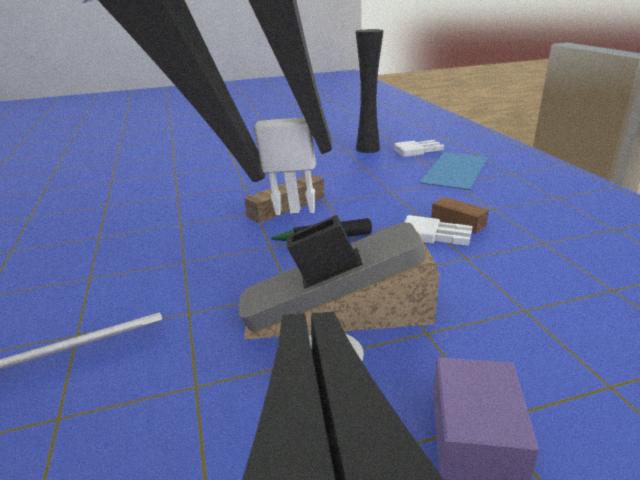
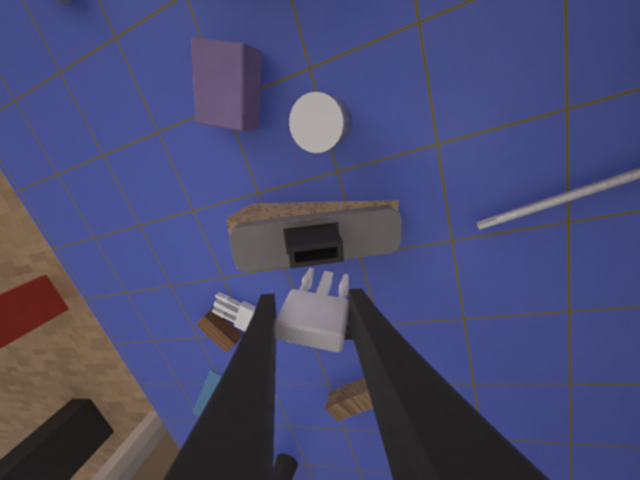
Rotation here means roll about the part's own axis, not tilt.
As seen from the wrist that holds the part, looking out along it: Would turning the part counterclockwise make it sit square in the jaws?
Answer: yes
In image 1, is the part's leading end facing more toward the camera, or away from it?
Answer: away
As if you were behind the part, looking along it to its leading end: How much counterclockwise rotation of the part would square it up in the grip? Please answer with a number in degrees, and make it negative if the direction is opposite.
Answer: 5.2
